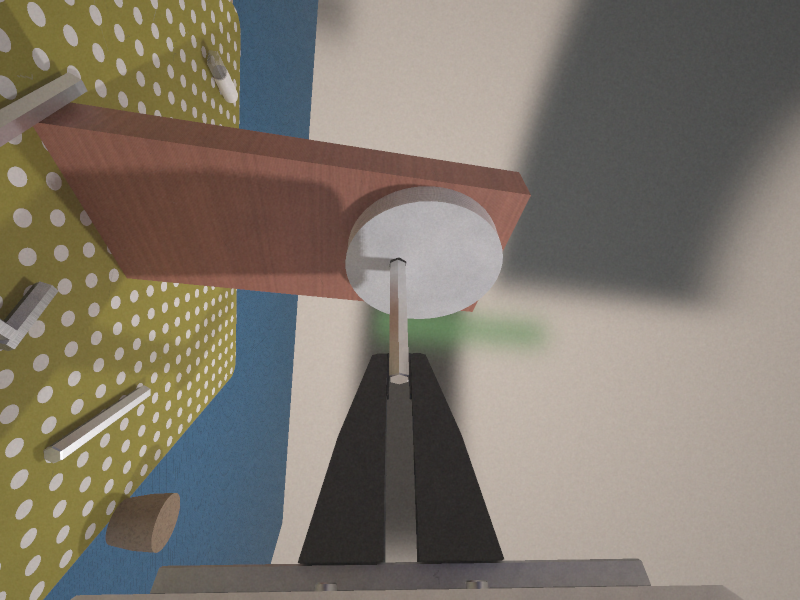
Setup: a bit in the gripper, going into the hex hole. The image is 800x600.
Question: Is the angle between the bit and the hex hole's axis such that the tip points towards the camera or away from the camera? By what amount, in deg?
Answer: 0°
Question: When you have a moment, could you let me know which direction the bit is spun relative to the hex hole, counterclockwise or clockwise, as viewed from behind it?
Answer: Counterclockwise
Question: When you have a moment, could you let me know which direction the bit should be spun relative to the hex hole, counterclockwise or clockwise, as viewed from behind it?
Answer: Clockwise
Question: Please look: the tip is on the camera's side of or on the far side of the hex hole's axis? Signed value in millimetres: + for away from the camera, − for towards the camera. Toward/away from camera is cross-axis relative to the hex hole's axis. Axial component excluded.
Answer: 0.7
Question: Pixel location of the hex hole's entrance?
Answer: x=397, y=264
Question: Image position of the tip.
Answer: x=397, y=265
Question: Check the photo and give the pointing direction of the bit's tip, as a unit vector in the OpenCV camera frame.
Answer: [-0.01, -0.74, 0.67]
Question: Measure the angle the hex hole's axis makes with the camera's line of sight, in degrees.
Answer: 42°
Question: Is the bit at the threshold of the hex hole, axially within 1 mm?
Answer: yes
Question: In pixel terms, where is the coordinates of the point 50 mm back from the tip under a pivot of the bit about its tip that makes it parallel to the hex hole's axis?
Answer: x=398, y=343
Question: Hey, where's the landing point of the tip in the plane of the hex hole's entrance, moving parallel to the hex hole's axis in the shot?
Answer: x=397, y=265
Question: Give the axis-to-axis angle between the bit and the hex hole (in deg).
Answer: 0°
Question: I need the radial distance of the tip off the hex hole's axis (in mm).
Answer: 0.7 mm
